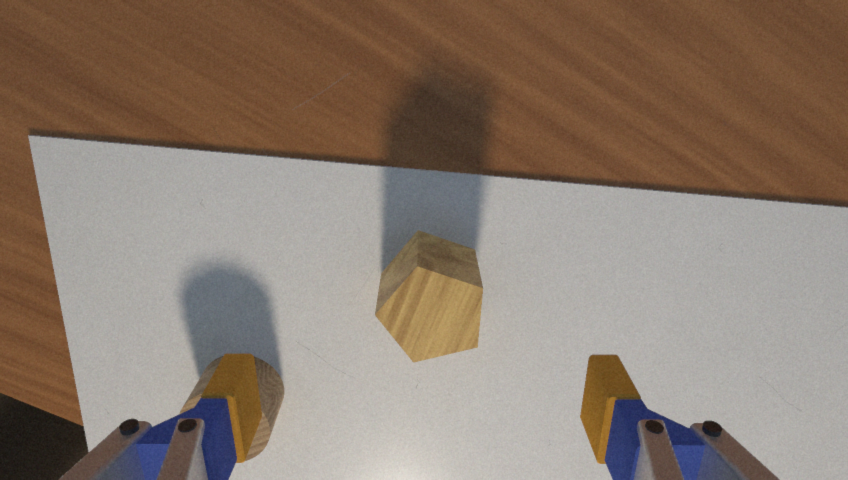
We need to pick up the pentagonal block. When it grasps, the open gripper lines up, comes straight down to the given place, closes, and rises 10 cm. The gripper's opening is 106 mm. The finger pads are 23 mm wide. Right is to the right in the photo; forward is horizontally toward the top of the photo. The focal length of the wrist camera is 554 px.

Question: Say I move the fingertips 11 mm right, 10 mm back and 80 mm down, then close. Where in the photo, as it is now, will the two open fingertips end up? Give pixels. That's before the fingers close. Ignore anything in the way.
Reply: (331, 293) and (559, 294)

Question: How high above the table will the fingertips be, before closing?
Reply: 25 mm

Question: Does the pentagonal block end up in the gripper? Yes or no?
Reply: Yes
